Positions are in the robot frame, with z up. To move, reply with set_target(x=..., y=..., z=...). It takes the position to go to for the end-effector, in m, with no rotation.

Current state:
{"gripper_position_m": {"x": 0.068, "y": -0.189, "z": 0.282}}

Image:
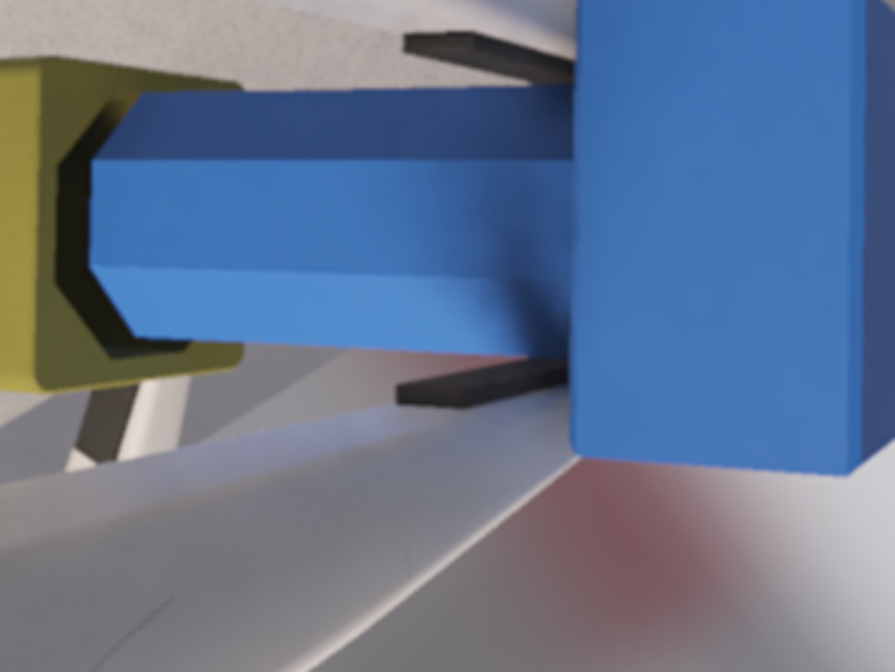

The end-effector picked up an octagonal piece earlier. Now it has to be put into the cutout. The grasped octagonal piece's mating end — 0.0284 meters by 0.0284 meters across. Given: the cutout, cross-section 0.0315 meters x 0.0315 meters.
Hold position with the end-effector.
set_target(x=0.068, y=-0.189, z=0.282)
